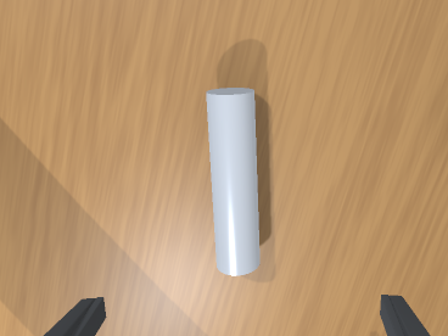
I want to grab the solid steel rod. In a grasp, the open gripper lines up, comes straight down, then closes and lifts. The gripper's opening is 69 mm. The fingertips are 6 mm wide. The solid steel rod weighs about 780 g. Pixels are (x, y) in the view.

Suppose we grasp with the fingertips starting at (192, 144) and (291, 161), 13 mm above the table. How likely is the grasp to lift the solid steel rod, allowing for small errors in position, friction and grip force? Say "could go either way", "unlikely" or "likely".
could go either way
